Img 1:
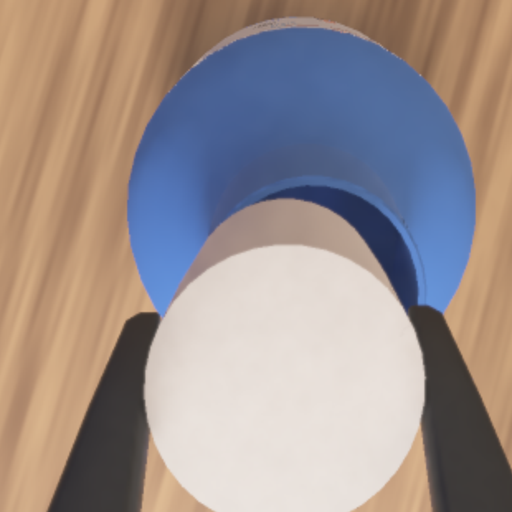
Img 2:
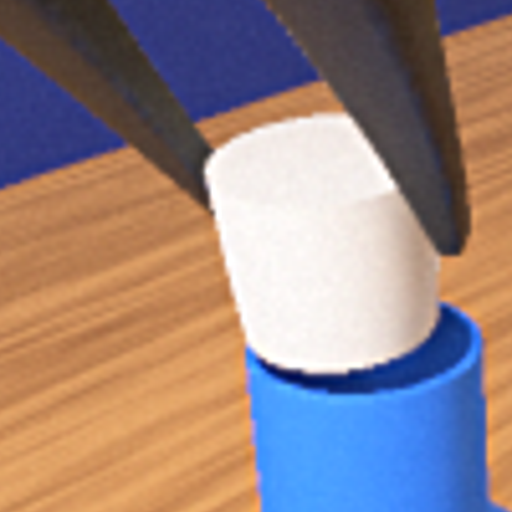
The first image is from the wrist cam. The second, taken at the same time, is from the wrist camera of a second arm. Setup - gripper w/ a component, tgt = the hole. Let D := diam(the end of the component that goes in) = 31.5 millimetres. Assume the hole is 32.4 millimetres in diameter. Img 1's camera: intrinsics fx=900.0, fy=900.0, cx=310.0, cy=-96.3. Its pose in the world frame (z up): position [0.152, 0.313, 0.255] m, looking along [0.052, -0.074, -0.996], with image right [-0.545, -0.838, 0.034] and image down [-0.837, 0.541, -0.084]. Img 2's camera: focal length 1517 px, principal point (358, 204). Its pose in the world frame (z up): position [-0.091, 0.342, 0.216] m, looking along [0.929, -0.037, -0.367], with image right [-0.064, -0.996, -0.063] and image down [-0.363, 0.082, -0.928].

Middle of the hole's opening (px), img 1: (311, 294)
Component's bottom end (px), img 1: (284, 295)
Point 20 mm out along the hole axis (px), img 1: (317, 349)
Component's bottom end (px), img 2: (340, 321)
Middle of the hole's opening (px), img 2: (363, 340)
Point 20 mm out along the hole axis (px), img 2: (355, 215)
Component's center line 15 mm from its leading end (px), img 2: (331, 230)
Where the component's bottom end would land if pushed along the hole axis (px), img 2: (341, 334)
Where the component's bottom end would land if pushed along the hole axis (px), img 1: (284, 290)
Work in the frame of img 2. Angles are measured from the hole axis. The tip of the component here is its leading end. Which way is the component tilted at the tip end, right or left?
Right
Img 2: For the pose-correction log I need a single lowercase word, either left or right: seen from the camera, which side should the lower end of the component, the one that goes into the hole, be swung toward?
left
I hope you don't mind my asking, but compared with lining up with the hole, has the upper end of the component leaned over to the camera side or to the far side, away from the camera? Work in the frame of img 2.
Camera side
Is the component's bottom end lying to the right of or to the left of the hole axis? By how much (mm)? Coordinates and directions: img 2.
3.2 mm left
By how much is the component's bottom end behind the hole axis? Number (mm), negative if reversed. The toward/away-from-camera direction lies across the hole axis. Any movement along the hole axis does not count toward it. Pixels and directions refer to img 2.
2.7
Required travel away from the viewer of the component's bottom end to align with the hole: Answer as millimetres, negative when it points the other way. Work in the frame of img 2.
-2.7
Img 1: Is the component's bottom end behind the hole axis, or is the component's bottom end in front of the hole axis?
In front
